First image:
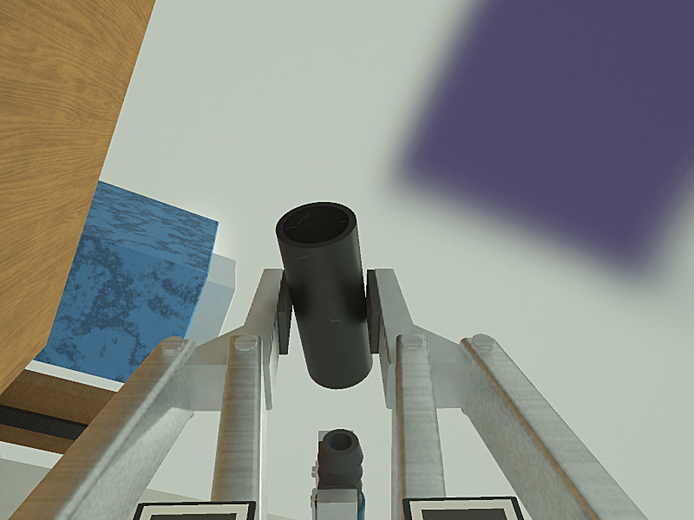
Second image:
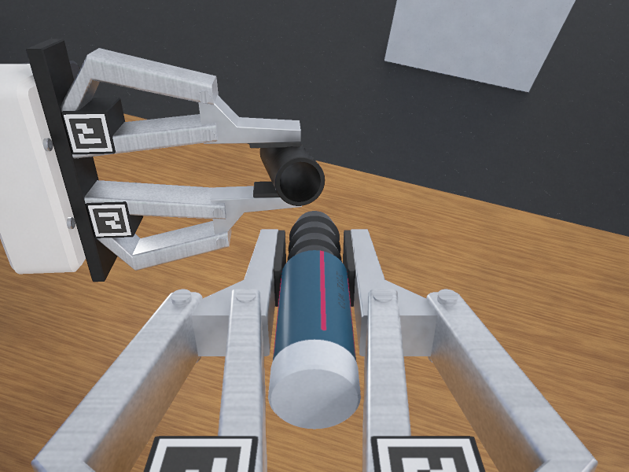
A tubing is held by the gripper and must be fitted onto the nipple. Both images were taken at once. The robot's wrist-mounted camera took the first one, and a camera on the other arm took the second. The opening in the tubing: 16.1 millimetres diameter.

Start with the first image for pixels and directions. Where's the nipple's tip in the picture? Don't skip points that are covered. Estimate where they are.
(340,441)
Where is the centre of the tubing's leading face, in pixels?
(340,363)
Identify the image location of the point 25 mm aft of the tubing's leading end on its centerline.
(329,301)
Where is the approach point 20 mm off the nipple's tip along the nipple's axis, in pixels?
(340,394)
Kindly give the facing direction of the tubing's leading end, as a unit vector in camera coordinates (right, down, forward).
[0.11, 0.78, 0.61]
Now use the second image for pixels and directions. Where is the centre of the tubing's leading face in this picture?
(300,182)
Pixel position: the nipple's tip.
(314,227)
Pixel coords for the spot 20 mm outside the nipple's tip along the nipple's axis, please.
(314,199)
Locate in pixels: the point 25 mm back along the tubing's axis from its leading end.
(289,165)
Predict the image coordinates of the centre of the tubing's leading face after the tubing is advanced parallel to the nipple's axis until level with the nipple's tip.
(297,228)
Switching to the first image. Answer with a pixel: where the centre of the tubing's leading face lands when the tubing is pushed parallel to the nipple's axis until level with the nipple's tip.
(339,453)
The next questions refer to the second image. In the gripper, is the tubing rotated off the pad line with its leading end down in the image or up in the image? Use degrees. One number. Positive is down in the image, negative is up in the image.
-7
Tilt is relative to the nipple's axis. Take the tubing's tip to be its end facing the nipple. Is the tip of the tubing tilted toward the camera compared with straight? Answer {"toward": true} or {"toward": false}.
{"toward": true}
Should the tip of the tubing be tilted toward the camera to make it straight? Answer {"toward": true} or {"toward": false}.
{"toward": false}
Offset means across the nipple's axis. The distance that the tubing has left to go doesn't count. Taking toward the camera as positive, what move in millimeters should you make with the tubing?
1 mm
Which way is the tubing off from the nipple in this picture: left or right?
left
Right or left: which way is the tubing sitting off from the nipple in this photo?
left
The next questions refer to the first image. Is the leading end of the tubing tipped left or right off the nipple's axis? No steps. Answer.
Right
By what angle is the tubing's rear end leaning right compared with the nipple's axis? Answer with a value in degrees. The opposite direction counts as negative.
-7
